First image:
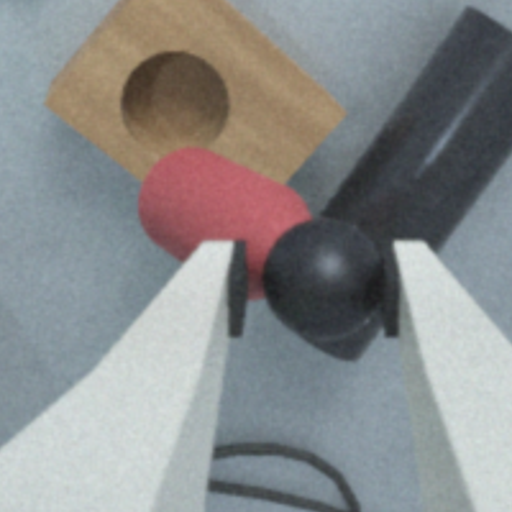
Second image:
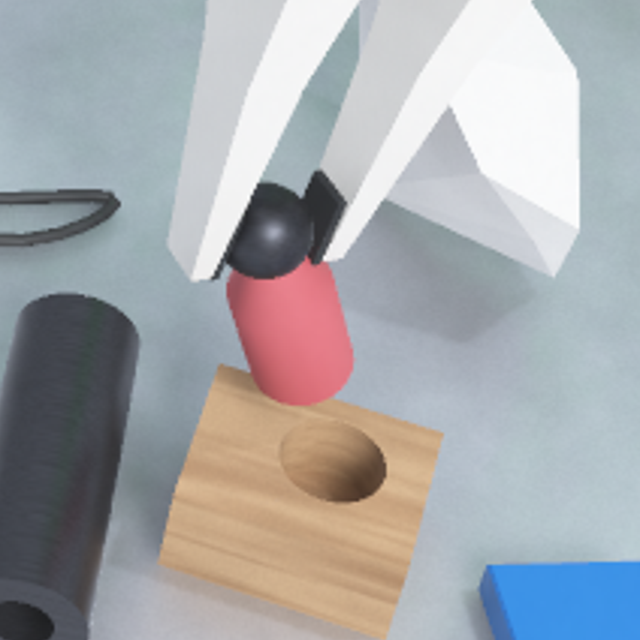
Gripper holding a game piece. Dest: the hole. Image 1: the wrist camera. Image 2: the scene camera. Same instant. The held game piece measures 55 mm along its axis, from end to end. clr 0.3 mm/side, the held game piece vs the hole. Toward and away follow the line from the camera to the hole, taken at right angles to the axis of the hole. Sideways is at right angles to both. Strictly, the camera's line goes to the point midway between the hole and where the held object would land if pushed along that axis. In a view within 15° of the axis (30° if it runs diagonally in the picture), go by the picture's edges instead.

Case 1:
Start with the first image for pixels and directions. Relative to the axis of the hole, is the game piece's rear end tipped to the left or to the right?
right

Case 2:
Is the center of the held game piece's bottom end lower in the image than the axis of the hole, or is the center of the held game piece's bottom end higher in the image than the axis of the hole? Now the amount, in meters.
0.014 m lower

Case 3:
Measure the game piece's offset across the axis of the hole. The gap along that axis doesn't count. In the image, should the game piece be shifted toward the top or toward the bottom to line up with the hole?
Toward the top

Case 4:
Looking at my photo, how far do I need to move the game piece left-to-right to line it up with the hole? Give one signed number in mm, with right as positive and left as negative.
-1 mm
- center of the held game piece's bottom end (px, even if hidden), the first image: (188, 200)
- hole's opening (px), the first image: (175, 105)
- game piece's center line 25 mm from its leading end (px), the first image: (253, 238)
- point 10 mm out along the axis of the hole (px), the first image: (178, 117)
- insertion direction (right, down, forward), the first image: [-0.16, -0.37, 0.91]
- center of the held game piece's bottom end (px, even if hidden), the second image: (301, 362)
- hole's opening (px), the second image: (332, 460)
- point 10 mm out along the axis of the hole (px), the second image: (342, 427)
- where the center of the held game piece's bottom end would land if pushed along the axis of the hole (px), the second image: (290, 406)
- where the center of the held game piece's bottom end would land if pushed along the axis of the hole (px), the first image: (184, 180)

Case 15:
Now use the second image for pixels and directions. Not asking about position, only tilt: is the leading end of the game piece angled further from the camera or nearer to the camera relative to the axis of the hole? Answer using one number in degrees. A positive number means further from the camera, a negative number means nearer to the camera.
+15

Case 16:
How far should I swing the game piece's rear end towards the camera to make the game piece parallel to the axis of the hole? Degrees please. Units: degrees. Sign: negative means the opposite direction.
-15

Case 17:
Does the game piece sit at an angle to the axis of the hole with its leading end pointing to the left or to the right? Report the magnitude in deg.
15° right
